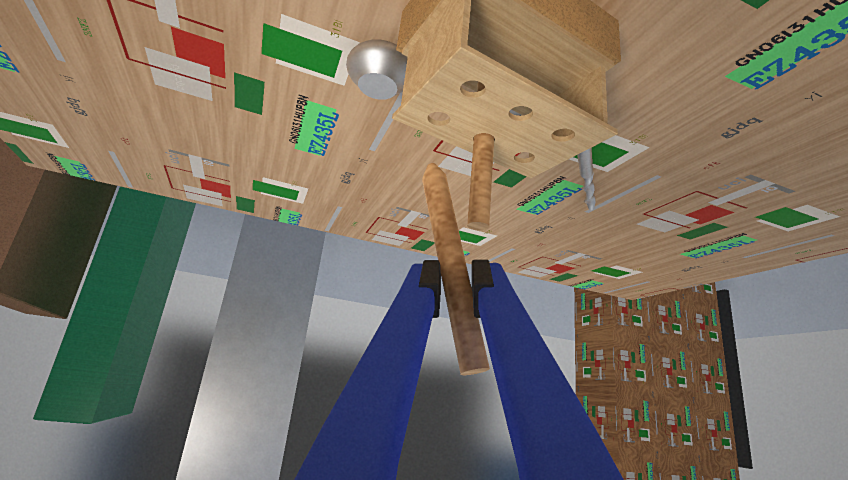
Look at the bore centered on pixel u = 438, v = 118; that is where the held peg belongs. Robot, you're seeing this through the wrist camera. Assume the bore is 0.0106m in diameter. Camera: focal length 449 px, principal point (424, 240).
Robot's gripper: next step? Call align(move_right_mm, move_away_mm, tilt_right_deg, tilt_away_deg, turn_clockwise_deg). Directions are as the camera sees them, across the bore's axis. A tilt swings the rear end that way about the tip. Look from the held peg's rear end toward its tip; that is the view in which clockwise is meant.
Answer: align(0.9, 10.0, -15, 7, 0)

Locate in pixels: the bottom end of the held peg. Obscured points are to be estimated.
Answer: (431, 165)

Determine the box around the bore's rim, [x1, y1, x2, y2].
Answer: [427, 111, 450, 125]

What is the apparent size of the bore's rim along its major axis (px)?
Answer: 23

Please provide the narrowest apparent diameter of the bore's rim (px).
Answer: 14

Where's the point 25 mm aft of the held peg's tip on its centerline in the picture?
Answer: (442, 217)

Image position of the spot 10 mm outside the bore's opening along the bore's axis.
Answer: (436, 137)

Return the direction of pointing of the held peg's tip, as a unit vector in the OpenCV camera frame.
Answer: [-0.16, -0.88, 0.44]

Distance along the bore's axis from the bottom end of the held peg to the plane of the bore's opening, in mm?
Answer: 30.4 mm

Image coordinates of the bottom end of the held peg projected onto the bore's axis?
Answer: (432, 177)

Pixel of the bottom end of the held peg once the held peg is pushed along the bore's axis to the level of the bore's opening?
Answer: (438, 105)
